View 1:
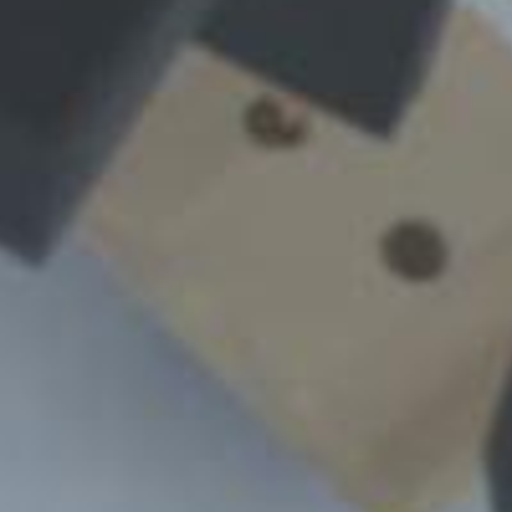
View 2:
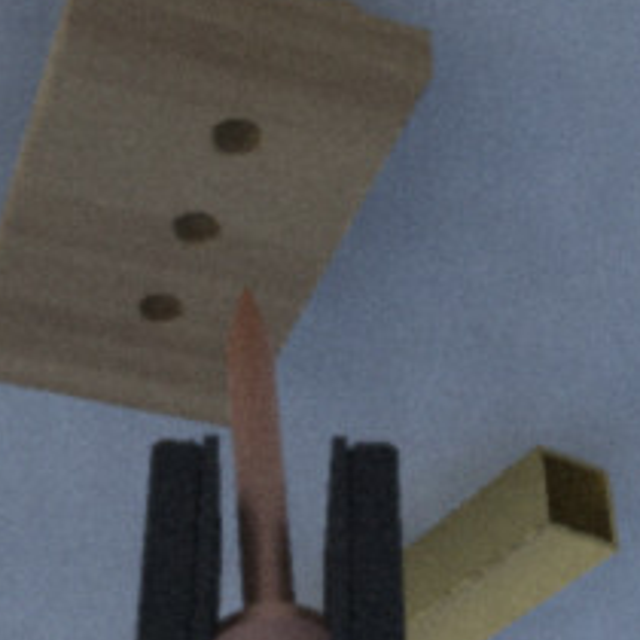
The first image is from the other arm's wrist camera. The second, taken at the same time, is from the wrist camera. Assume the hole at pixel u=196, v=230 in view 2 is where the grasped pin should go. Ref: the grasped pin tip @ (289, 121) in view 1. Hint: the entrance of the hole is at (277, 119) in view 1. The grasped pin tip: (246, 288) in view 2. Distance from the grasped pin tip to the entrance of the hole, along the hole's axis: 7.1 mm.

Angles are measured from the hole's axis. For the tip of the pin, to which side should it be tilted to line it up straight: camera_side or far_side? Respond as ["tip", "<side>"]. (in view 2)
["tip", "camera_side"]
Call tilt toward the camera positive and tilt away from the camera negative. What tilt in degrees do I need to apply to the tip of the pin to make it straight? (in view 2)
+2°
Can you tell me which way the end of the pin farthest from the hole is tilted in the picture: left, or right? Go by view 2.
Right
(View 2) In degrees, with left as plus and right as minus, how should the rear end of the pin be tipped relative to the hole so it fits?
+5°
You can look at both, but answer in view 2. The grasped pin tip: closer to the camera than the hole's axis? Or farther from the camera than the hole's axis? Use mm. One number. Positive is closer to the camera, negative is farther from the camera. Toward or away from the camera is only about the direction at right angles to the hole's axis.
1.9
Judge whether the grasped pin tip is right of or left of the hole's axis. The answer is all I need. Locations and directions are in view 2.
Right
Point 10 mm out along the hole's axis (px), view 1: (304, 22)
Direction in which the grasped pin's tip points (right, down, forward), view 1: [-0.03, 0.51, 0.86]
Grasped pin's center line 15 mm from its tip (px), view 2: (258, 454)
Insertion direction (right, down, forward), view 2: [-0.02, -0.76, 0.65]
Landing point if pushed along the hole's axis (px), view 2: (248, 217)
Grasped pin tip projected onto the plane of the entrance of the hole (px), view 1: (270, 188)
